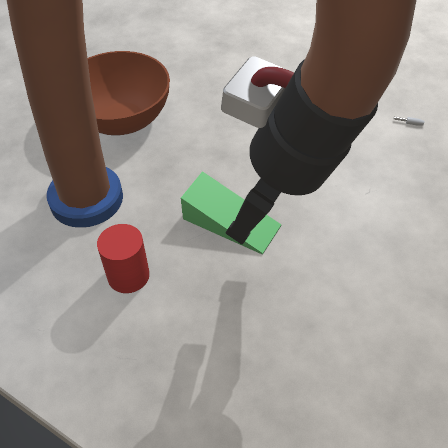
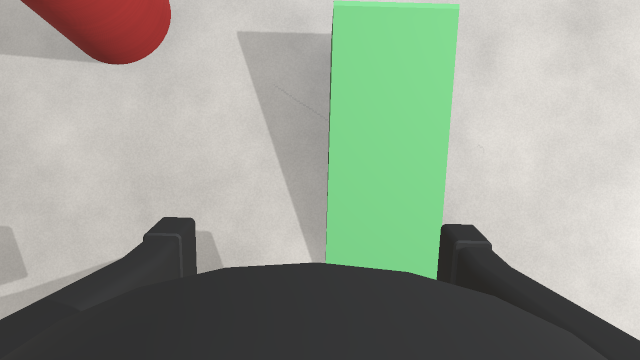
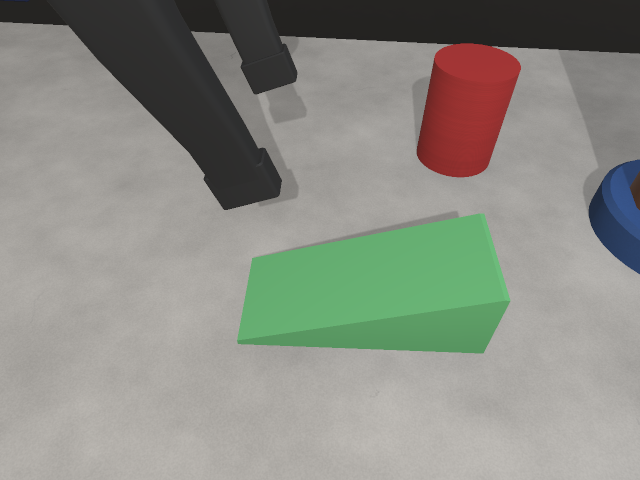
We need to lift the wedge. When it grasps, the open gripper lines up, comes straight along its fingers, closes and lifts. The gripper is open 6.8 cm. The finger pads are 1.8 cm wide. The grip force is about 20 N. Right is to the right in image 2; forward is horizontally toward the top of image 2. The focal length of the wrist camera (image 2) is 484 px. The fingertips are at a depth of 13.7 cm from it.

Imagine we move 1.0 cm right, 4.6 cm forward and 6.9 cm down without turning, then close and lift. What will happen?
A finger hits the wedge on the way in.

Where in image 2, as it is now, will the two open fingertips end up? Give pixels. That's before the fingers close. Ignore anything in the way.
(262, 141) and (418, 145)

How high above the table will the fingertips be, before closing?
0.7 cm
